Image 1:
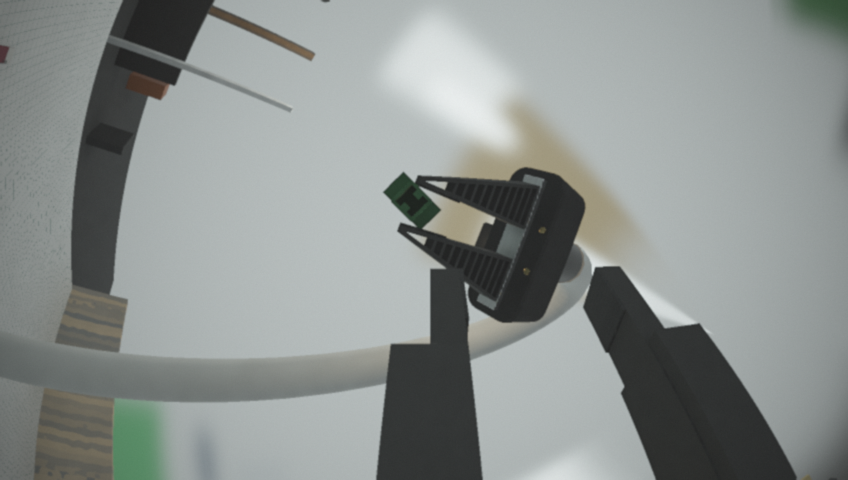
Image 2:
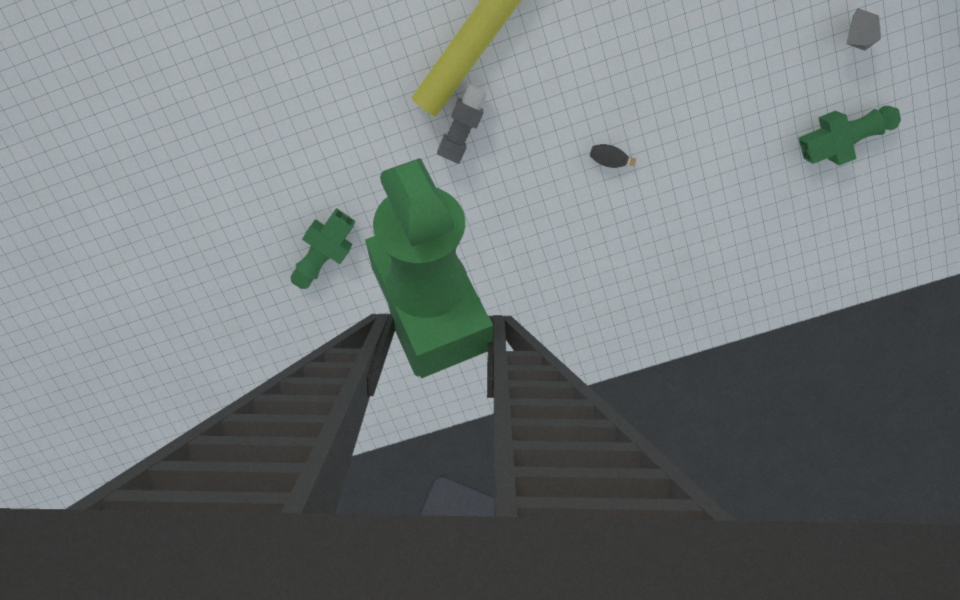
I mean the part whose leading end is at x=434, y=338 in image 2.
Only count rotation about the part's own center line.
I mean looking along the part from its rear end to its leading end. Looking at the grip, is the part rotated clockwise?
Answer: no
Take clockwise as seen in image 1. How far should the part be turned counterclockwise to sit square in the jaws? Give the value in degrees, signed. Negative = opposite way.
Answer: 25
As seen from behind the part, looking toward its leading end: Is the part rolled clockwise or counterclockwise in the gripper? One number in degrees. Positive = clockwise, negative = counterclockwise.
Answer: -25
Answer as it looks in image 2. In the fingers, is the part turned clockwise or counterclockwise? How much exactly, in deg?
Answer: 25° counterclockwise
